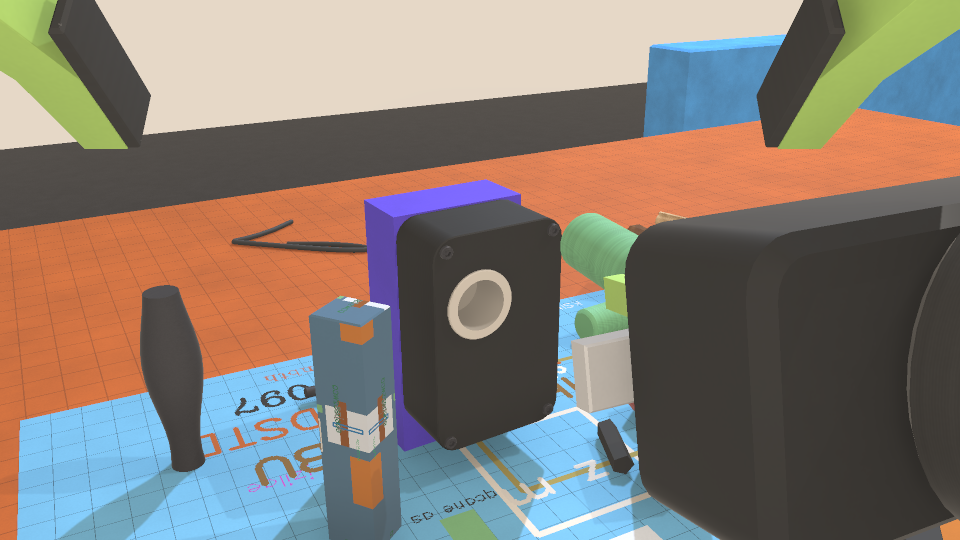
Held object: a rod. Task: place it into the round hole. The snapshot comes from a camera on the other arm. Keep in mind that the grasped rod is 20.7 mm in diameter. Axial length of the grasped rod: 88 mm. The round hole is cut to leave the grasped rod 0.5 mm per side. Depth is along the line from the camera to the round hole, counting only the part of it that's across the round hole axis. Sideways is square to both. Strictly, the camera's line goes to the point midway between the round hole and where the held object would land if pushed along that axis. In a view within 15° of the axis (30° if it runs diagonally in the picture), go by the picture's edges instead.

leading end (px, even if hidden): [583, 239]
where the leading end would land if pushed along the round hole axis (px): [517, 209]
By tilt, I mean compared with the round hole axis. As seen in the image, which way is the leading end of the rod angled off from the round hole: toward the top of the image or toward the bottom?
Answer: top
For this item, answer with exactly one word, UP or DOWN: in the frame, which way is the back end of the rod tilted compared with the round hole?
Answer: DOWN
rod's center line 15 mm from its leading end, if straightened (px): [611, 251]
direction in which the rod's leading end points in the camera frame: [-0.40, -0.34, 0.85]
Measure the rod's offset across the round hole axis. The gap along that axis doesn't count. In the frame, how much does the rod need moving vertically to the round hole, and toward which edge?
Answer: 40.2 mm, toward the bottom edge
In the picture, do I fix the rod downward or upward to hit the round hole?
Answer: Fix it downward in the picture.
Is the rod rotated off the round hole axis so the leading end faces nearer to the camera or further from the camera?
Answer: further
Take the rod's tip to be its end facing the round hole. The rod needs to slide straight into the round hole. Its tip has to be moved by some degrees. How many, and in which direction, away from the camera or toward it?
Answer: 6 degrees, toward the camera.
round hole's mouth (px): [481, 305]
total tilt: 8°
